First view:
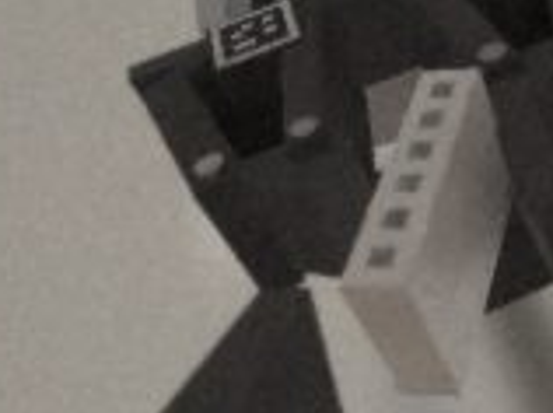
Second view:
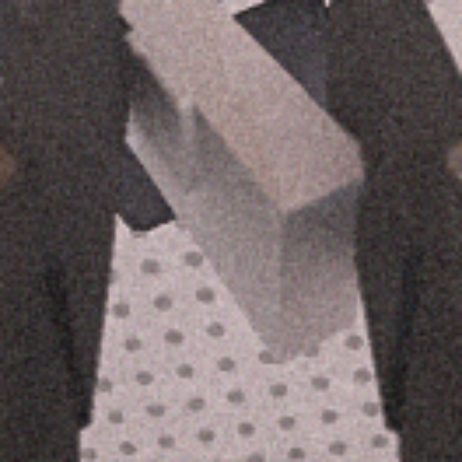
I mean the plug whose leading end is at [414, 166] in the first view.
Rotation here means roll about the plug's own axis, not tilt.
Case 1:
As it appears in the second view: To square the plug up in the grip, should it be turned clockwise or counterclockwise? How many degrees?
clockwise, 29.9°
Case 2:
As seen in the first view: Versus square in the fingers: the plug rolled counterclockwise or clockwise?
clockwise
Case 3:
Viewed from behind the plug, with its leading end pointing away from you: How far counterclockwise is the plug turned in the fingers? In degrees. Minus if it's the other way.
29.9
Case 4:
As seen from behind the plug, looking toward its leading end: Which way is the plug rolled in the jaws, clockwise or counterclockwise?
counterclockwise
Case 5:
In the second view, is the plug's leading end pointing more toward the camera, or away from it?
away
